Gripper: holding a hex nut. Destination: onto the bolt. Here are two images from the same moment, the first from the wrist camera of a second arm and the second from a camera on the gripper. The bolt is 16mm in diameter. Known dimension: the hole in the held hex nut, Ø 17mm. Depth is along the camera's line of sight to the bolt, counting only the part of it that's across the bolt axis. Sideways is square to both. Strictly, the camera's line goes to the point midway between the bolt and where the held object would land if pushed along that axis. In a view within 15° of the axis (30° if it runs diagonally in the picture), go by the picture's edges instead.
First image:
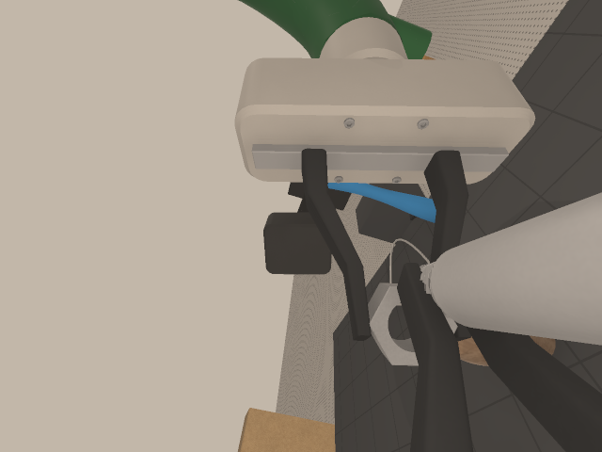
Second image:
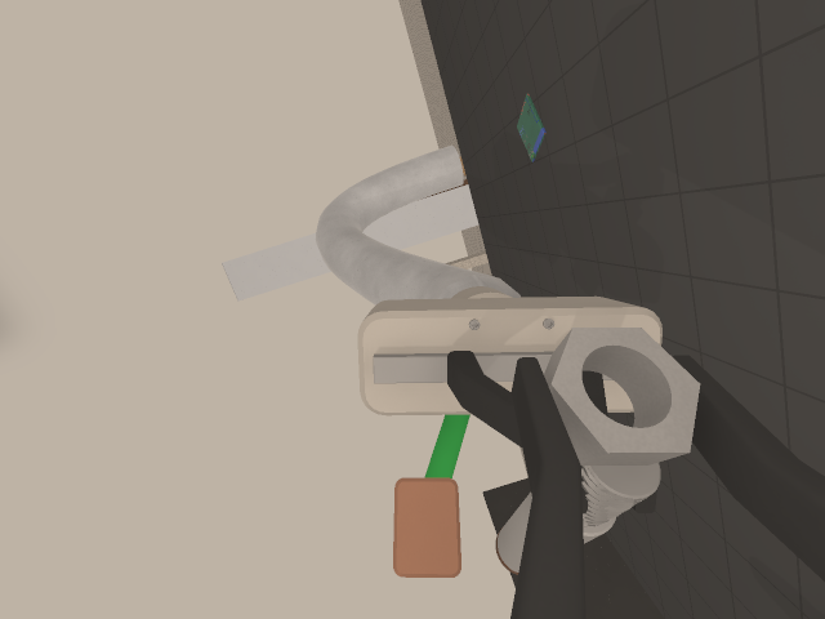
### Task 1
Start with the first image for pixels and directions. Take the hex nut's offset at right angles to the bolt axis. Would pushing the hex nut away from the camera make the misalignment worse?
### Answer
No

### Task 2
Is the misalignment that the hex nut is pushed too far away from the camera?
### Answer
No

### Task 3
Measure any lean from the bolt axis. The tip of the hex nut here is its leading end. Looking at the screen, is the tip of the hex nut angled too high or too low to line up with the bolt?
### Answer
Too low

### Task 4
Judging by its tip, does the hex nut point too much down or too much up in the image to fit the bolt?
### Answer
down

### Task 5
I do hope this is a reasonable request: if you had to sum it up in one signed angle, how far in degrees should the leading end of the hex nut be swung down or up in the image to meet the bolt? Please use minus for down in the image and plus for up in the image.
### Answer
+9°

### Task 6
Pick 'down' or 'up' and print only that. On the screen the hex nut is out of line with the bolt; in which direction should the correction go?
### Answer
up

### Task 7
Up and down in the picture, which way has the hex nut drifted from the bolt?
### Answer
Down

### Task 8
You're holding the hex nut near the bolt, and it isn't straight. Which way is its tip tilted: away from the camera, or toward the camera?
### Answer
toward
